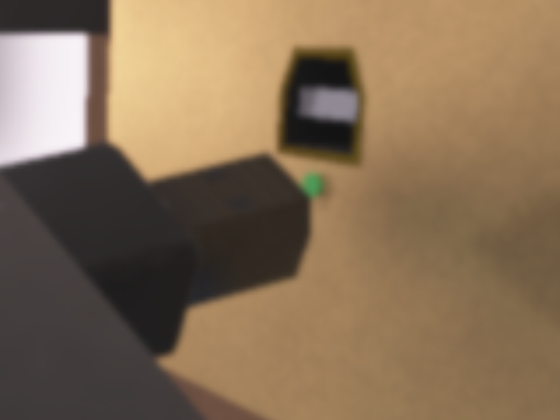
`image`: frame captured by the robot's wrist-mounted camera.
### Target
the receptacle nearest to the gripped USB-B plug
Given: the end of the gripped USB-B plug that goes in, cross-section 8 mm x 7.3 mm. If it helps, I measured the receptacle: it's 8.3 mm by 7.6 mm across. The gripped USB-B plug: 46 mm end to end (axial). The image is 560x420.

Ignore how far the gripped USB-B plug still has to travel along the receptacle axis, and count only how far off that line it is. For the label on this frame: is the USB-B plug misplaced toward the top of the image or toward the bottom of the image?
Bottom
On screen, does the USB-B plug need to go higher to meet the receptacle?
Yes
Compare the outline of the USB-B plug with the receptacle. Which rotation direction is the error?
Clockwise
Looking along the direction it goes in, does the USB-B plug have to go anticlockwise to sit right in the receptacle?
Yes
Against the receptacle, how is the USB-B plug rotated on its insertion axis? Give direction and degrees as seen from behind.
Clockwise 30°
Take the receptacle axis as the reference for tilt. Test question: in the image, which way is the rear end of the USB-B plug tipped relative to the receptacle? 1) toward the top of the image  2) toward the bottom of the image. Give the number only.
2
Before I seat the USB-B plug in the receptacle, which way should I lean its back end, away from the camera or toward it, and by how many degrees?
Toward the camera, by 4 degrees.
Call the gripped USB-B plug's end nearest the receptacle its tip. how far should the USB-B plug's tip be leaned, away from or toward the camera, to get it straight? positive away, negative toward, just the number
+4°
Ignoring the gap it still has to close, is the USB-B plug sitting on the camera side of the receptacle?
Yes
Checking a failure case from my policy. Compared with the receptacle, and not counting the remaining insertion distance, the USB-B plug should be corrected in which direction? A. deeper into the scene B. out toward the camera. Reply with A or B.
A
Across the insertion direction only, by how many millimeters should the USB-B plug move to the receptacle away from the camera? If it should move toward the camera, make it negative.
+2.0 mm
